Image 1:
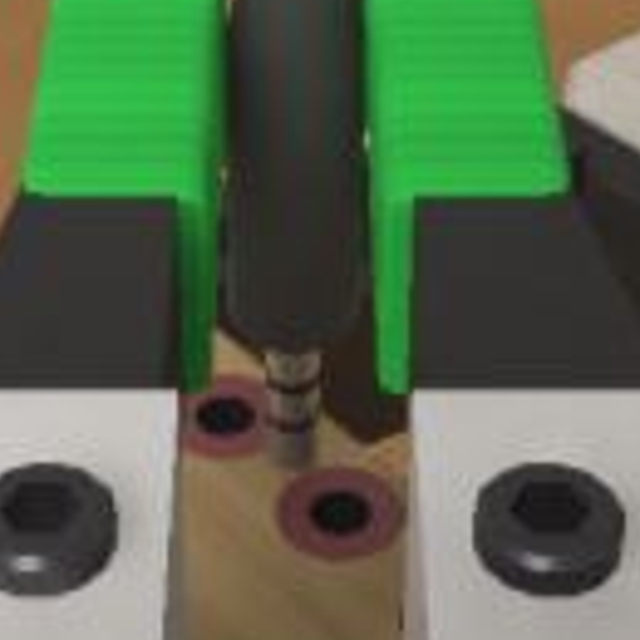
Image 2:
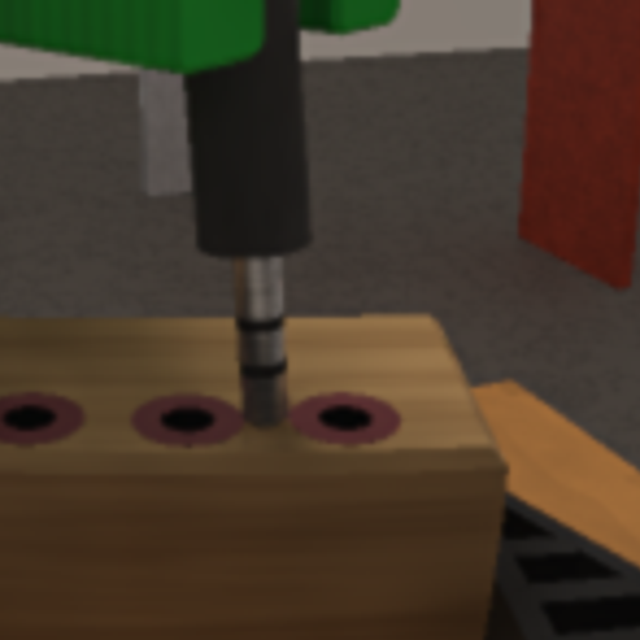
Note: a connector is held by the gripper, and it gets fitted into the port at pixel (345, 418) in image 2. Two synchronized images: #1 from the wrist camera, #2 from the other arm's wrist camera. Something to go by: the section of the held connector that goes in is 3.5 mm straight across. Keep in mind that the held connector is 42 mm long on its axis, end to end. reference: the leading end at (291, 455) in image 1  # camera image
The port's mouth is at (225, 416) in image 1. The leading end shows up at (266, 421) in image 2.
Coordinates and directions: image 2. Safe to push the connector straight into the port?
Not yet. Tilt the connector's rear end 5.1° to the right and 2.8° toward the viewer, pivoting on its leading end. Shift the connector 5.9 mm to the right and 1.5 mm away from the viewer. Then guide it straight in.
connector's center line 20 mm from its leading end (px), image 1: (293, 236)
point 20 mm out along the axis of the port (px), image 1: (220, 179)
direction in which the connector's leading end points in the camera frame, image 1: [-0.01, 0.80, 0.61]
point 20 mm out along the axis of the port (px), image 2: (358, 163)
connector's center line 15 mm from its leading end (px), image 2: (253, 228)
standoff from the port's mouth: 0.3 mm
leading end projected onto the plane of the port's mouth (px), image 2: (266, 424)
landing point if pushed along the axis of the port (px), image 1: (291, 458)
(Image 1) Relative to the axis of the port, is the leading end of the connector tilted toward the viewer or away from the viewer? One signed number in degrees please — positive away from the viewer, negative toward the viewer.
5.8
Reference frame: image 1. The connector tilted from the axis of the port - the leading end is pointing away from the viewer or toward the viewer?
away
